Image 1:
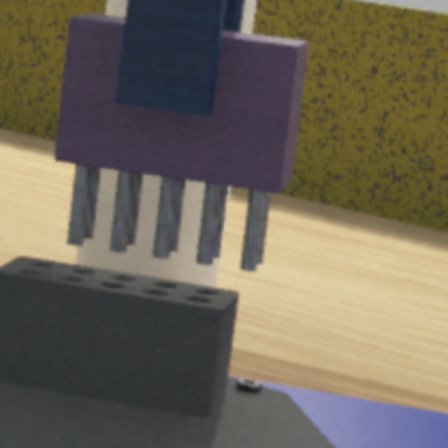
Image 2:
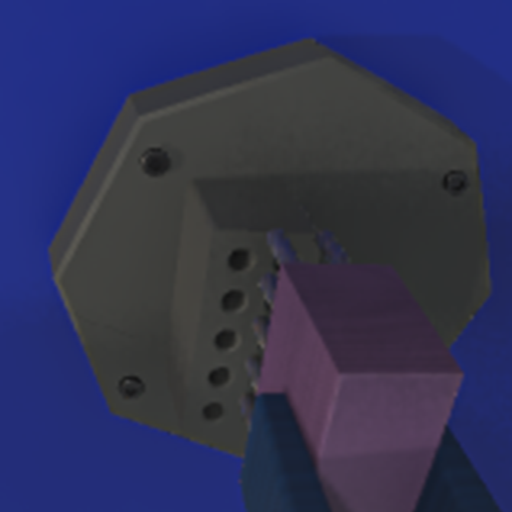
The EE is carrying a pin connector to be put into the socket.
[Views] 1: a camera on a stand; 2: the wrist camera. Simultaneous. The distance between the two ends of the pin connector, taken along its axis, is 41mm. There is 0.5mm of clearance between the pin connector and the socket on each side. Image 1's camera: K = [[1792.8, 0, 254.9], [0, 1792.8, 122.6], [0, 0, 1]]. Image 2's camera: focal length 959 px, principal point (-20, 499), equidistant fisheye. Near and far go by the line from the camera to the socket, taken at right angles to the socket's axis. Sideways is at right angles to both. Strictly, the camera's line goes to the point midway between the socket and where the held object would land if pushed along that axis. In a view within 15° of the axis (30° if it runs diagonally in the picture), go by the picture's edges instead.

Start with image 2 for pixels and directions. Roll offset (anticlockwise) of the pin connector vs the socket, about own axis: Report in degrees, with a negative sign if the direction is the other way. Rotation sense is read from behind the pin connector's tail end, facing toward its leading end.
1.3
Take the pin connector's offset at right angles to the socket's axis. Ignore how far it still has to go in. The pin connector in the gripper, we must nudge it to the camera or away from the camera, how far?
Away from the camera, 6 mm.
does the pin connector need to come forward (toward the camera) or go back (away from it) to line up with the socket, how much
back, 6 mm
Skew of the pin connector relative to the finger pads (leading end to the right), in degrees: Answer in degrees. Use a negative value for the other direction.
-0.7
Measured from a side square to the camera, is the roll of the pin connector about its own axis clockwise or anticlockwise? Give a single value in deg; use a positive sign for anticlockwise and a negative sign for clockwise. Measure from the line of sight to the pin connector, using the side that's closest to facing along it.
-31.1
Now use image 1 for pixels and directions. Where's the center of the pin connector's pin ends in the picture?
(165, 253)
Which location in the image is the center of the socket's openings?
(118, 281)
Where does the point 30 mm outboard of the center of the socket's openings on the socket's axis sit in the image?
(138, 121)
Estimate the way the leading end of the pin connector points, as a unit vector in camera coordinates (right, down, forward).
[-0.12, 0.99, 0.11]
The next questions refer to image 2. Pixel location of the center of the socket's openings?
(249, 341)
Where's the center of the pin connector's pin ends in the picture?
(284, 323)
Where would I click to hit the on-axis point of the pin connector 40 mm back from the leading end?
(362, 492)
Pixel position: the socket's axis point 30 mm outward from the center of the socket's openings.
(294, 454)
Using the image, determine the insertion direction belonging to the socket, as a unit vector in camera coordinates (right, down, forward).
[-0.02, -0.69, 0.72]
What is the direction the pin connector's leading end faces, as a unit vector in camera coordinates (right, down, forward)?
[-0.03, -0.70, 0.72]
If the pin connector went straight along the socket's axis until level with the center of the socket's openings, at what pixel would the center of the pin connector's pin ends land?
(273, 300)
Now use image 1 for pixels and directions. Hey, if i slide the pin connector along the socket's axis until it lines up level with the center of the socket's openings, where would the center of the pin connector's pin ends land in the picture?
(160, 291)
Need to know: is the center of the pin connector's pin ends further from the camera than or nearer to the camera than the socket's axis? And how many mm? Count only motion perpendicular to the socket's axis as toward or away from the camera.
Nearer, 5 mm
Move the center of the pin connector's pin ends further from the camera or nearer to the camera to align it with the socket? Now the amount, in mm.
Further, 5 mm
